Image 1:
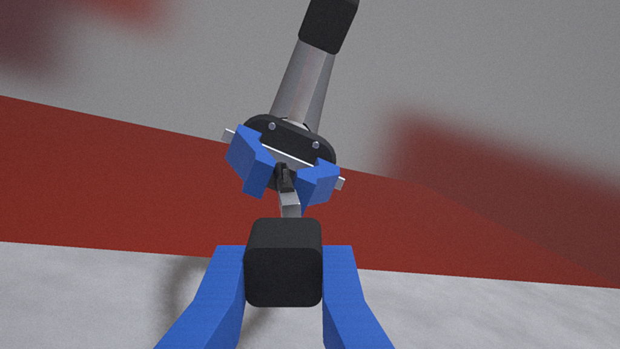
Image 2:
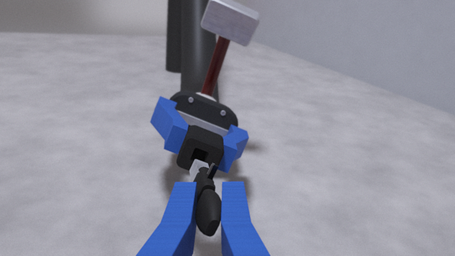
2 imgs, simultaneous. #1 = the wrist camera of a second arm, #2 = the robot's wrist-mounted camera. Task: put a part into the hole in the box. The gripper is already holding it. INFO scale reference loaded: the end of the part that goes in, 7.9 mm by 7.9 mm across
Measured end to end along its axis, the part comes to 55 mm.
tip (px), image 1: x=291, y=213
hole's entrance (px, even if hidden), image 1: x=288, y=241
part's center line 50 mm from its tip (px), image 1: x=280, y=173
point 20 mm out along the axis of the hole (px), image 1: x=291, y=219
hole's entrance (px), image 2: x=199, y=156
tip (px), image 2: x=198, y=167
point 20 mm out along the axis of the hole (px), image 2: x=197, y=169
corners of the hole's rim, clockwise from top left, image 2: x=195, y=147, x=209, y=152, x=203, y=165, x=189, y=160
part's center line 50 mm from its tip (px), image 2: x=210, y=221
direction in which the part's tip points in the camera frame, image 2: [-0.18, -0.33, 0.93]
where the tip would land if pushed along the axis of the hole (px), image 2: x=200, y=153
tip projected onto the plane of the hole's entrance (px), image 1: x=288, y=236
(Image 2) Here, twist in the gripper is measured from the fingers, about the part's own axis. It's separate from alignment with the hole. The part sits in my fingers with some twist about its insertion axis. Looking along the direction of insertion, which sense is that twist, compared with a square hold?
Clockwise
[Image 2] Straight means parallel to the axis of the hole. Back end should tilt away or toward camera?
toward
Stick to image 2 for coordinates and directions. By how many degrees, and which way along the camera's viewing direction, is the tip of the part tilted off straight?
2° toward the camera
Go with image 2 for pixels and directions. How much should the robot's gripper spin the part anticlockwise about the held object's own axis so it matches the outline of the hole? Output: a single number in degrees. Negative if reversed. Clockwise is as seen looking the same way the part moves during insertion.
+3
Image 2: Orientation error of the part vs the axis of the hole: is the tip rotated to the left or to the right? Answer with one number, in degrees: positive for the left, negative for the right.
+9
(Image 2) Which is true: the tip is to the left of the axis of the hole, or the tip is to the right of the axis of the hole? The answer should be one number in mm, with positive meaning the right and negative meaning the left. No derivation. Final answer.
0
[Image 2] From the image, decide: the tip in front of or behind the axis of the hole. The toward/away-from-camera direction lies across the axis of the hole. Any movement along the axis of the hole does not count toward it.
in front
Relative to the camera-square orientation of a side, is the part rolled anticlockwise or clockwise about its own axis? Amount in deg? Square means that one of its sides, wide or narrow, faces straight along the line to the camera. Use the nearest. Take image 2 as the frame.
clockwise, 36°
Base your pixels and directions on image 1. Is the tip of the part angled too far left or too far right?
Too far right
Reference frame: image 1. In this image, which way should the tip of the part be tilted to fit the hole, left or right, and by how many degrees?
Left, 9 degrees
